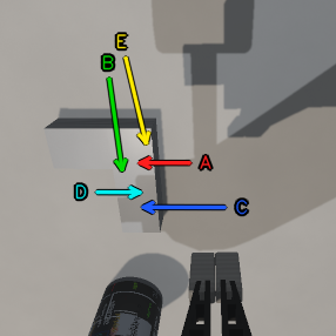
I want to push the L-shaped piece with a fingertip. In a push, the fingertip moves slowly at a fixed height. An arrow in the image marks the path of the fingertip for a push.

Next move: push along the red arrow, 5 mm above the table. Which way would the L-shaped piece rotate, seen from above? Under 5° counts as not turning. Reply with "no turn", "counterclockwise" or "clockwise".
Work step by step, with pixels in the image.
The push goes from [189, 162] to [140, 162].
In the image, it goes mostly left.
The center of mass is at [121, 166].
The push's line passes through the center of mass.
Pushing left, through the center of mass, slides it with almost no turn.
Answer: no turn
